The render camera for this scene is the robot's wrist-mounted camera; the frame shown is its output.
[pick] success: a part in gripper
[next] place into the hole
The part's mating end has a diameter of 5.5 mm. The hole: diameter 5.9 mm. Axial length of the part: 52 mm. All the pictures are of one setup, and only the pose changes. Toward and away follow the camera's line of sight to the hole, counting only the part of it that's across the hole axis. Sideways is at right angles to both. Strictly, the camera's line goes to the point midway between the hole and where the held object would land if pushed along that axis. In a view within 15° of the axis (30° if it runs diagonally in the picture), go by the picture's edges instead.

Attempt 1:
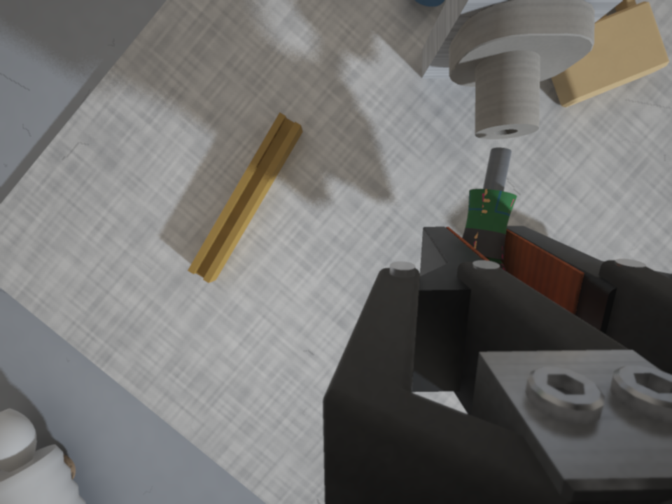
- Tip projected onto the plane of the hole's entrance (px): (501, 132)

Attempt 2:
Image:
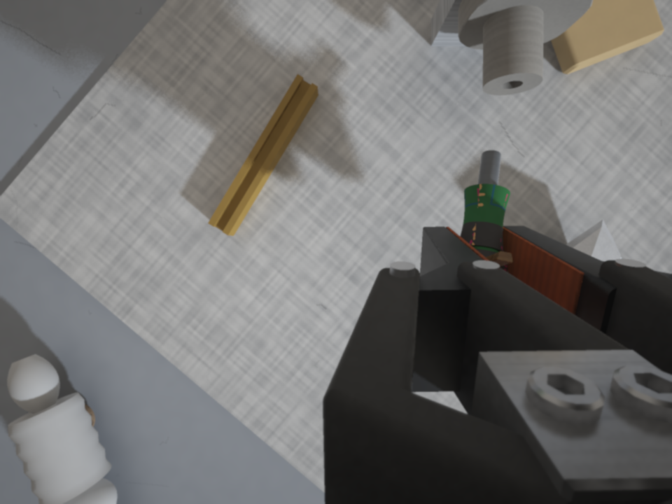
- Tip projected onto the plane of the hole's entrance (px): (491, 85)
